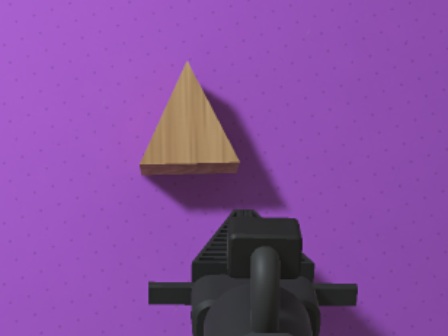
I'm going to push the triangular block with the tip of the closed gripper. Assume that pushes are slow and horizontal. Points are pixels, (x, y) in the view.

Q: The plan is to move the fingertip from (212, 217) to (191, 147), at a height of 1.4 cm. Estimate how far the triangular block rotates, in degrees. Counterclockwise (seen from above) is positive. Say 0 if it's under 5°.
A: 0
